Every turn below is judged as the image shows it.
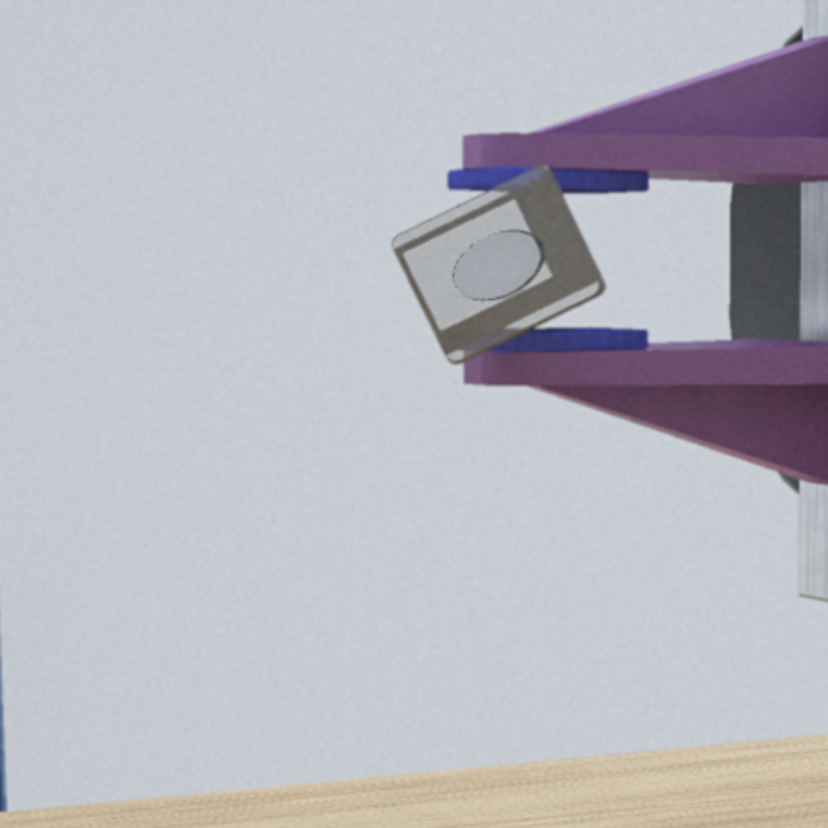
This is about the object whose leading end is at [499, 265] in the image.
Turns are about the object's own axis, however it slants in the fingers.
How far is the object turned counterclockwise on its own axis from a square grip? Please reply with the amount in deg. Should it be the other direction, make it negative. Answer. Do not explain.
26
